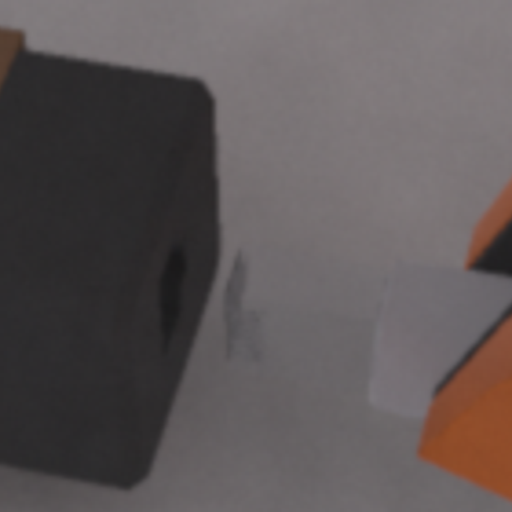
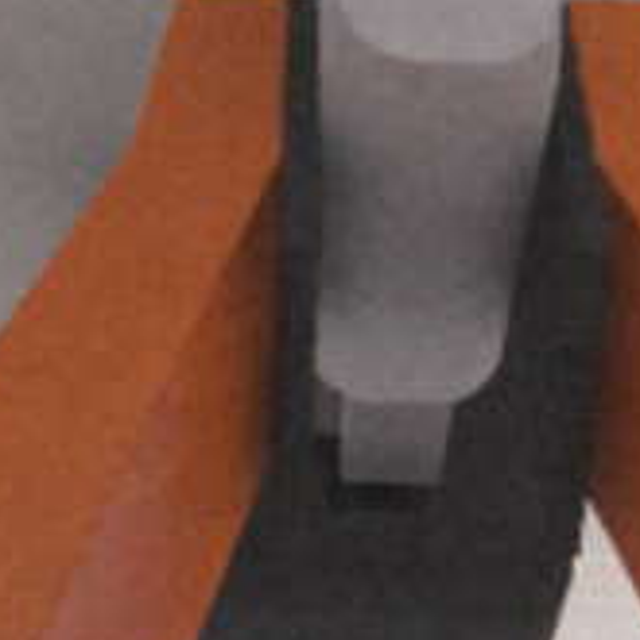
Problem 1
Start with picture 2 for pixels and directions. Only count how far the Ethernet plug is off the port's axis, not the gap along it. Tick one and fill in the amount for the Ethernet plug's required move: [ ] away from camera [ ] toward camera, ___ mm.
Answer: Away from camera, 0.9 mm

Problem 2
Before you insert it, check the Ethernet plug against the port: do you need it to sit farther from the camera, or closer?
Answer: Farther

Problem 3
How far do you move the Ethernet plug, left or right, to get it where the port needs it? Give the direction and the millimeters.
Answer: 0.7 mm left

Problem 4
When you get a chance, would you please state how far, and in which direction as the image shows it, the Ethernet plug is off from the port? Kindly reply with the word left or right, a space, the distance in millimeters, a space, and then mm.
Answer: right 0.7 mm
